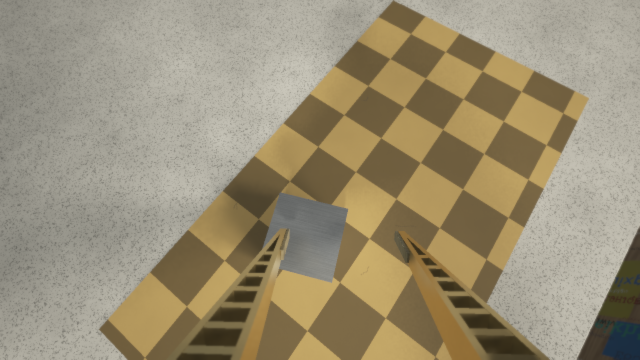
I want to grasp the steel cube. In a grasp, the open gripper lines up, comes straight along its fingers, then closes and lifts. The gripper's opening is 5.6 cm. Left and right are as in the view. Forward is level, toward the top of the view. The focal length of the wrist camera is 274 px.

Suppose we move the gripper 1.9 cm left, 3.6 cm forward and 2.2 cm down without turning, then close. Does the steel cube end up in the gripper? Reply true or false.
false
